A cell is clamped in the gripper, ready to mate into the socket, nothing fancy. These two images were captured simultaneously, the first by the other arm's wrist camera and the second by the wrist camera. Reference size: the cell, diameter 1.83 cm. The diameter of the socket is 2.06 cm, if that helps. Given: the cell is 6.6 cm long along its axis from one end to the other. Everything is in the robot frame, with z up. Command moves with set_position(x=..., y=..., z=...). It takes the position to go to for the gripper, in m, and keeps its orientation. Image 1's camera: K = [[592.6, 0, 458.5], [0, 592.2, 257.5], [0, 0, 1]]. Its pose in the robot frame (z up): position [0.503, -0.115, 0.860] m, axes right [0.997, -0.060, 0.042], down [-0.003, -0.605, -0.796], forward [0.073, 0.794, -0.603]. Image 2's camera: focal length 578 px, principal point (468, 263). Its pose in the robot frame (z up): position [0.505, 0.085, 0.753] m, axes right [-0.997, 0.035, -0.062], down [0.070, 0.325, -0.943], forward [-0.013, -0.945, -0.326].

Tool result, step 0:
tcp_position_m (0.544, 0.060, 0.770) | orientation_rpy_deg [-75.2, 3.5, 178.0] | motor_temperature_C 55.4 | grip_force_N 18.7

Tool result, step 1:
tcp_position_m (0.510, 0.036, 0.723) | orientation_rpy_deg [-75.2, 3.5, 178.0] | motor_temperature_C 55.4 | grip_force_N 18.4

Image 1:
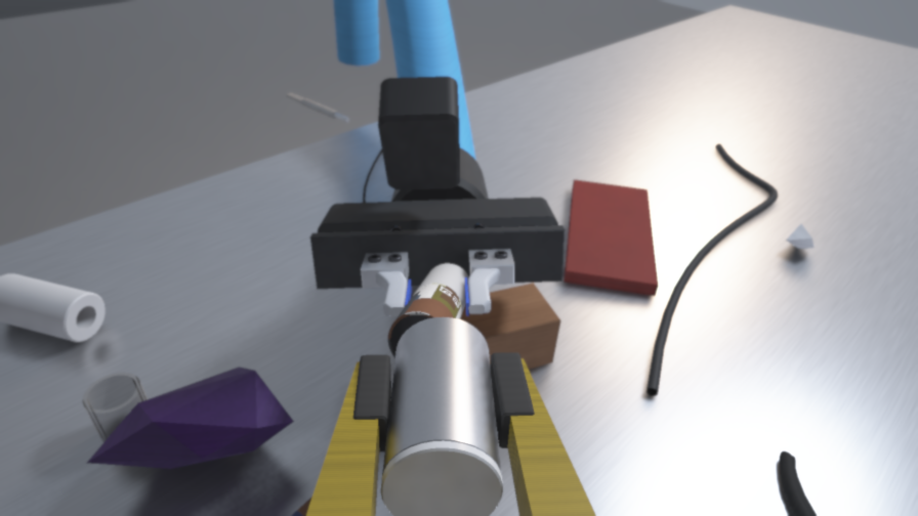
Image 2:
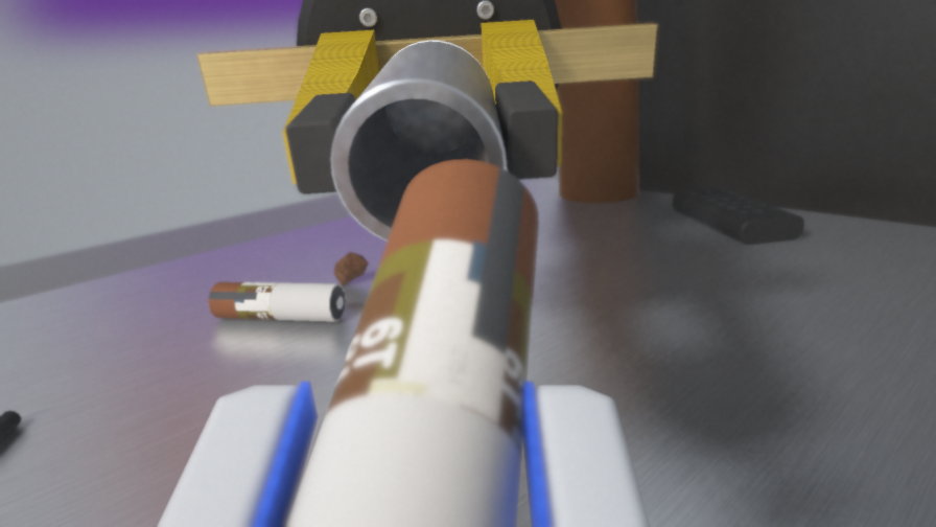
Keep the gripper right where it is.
set_position(x=0.510, y=0.036, z=0.723)

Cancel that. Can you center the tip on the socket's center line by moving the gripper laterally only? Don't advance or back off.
set_position(x=0.517, y=0.036, z=0.726)
